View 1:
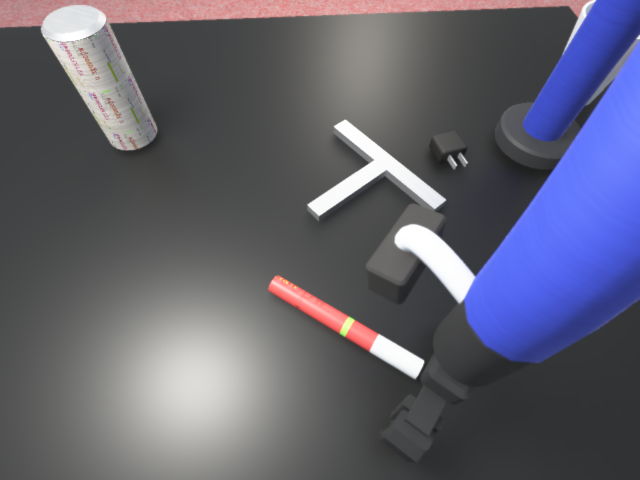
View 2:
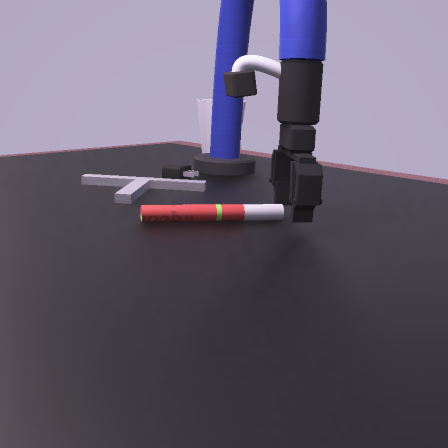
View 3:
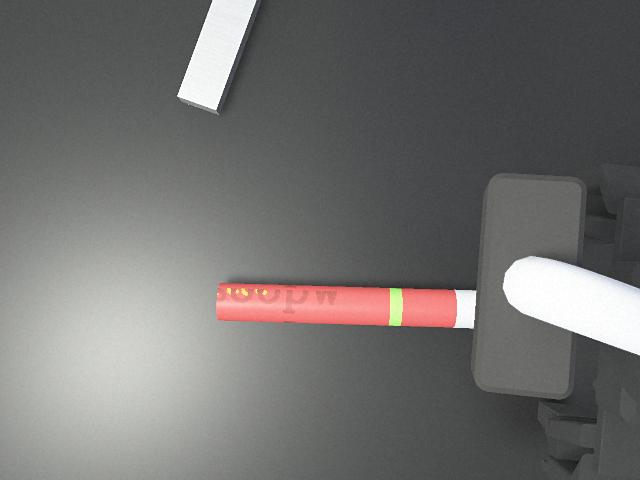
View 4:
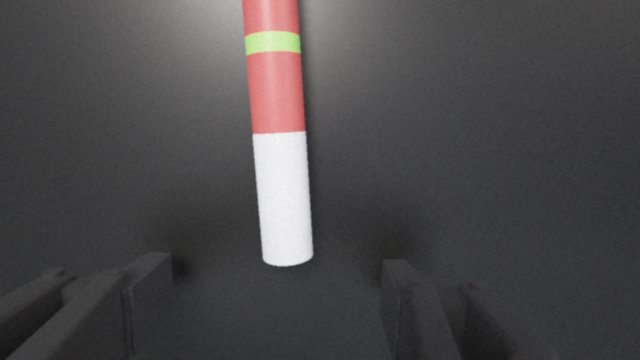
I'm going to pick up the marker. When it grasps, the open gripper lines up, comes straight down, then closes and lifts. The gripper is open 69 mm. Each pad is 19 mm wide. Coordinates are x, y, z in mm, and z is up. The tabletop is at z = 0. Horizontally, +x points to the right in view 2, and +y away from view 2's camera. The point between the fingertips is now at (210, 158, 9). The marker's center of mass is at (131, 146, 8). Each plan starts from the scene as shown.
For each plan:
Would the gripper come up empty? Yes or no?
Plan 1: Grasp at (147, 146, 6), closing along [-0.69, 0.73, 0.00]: No
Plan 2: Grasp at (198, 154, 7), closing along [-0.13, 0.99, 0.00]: No
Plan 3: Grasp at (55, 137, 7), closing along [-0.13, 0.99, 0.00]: No
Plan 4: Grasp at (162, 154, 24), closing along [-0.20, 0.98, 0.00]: Yes
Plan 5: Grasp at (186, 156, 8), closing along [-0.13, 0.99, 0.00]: No
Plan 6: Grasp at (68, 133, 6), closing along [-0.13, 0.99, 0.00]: No
